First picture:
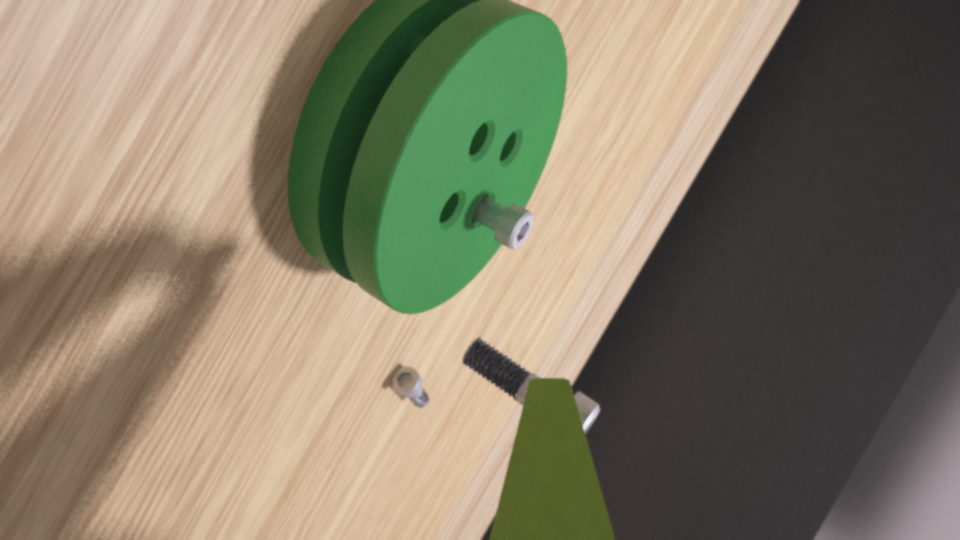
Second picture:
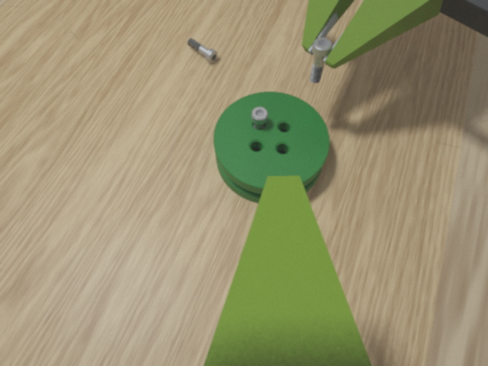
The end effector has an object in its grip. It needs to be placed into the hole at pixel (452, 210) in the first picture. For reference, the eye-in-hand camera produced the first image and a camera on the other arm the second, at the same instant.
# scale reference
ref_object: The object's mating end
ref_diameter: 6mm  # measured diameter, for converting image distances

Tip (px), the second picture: x=315, y=79
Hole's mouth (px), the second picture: x=284, y=126
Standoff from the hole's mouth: 21 mm

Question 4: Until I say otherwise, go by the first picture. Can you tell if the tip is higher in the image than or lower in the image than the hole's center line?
Lower
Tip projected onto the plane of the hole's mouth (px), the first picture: x=383, y=293
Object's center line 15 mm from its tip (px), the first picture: x=539, y=397
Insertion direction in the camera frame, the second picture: [0.00, 0.44, 0.90]

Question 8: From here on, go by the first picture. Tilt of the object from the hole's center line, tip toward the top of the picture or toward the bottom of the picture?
Up

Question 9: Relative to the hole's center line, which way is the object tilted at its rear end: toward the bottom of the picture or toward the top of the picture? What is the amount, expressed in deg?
Down, 2°

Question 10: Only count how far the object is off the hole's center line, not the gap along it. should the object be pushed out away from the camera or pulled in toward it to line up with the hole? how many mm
pushed out away from the camera, 8 mm

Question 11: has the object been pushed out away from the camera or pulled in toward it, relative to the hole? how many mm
pulled in toward the camera, 8 mm
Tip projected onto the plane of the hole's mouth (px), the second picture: x=309, y=104
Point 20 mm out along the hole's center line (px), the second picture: x=288, y=104
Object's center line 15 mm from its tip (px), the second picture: x=319, y=58
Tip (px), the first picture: x=470, y=349
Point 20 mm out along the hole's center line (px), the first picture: x=535, y=255
